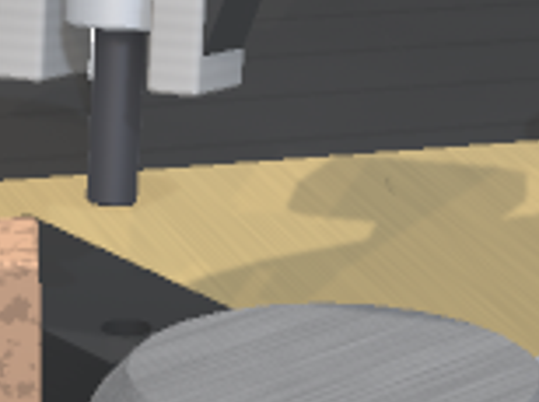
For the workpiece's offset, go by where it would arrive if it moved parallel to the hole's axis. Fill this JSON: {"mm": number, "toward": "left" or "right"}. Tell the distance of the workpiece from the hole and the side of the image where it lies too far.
{"mm": 2, "toward": "left"}
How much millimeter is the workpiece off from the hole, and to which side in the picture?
2 mm to the left
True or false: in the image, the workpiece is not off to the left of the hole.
False
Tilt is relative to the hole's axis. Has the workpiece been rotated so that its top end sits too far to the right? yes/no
yes
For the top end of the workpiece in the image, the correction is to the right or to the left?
left
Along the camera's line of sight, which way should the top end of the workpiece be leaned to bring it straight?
Toward the camera
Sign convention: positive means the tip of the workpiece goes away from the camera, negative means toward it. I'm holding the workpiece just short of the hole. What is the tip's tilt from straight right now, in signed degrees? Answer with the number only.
-9
